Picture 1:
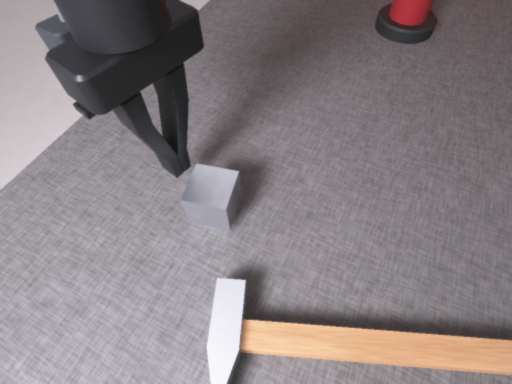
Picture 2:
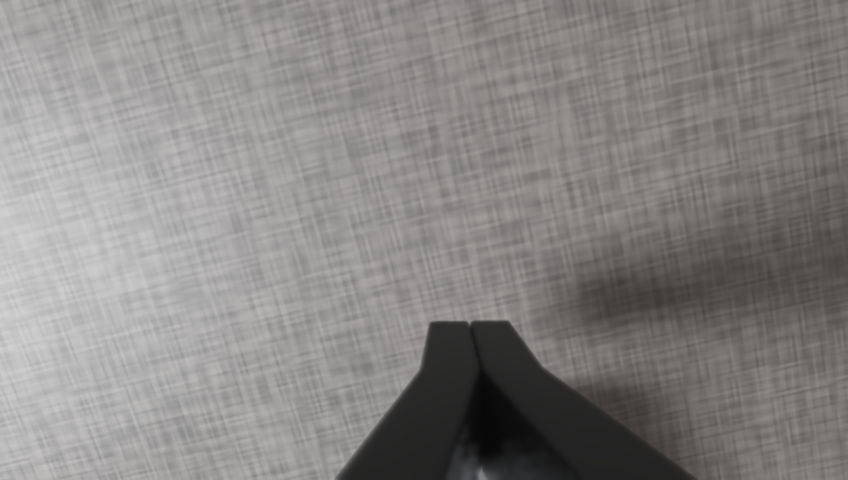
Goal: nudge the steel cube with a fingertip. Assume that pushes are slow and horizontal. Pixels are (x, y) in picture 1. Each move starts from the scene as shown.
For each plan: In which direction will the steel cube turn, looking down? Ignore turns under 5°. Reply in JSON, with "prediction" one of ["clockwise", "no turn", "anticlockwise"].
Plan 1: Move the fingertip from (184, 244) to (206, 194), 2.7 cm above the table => {"prediction": "clockwise"}
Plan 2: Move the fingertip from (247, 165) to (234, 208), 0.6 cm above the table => {"prediction": "clockwise"}
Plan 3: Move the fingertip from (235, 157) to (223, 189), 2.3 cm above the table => {"prediction": "clockwise"}
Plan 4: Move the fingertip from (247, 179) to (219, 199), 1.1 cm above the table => {"prediction": "clockwise"}
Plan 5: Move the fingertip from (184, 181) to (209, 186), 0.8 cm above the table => {"prediction": "clockwise"}
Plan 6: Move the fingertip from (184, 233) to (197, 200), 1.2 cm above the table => {"prediction": "clockwise"}
